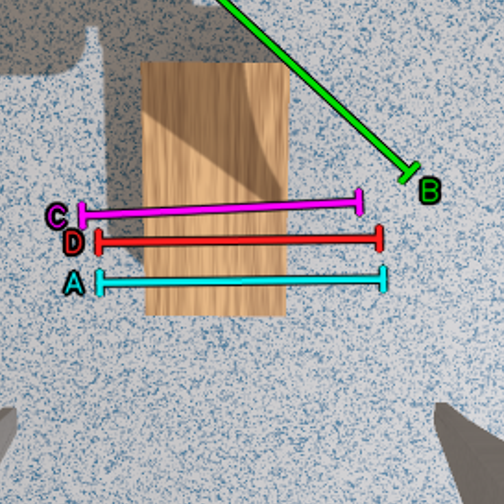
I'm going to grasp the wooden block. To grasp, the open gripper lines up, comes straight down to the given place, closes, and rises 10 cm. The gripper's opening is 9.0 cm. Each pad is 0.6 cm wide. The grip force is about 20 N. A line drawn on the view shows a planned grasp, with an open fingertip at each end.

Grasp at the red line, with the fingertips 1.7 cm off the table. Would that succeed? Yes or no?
Yes
